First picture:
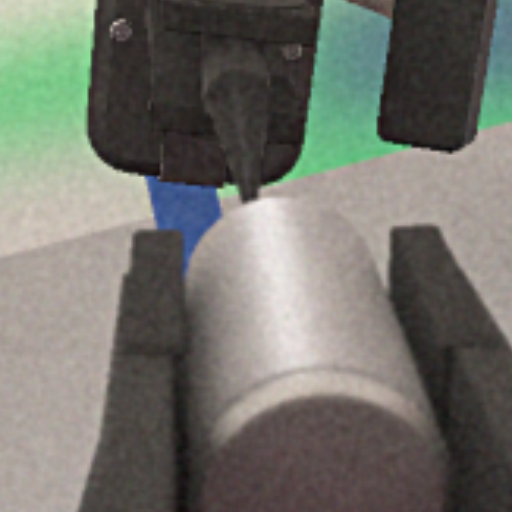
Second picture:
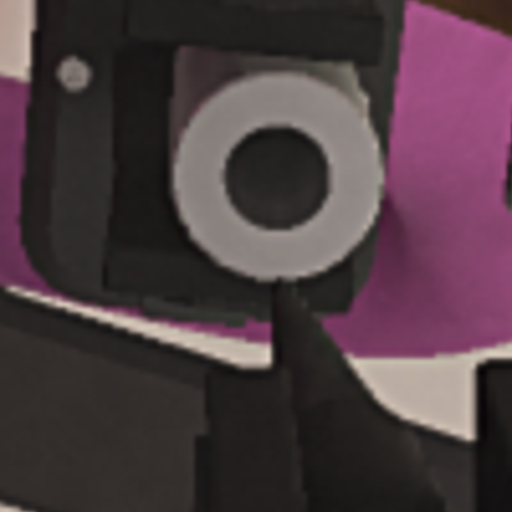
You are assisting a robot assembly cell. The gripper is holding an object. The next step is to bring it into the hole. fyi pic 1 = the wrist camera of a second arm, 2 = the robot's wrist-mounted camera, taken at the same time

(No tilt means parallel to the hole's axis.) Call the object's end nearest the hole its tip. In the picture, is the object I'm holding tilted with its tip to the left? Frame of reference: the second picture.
Yes

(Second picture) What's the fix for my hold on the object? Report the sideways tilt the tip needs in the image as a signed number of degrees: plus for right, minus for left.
3.5°

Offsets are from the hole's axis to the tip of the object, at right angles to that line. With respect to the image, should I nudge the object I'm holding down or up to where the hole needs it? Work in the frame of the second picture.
up

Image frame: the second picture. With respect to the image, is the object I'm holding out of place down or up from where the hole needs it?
down

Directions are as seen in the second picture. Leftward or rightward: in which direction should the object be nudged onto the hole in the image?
Rightward

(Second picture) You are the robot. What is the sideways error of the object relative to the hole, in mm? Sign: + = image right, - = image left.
-1 mm

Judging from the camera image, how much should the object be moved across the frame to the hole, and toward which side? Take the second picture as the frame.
1 mm toward the right
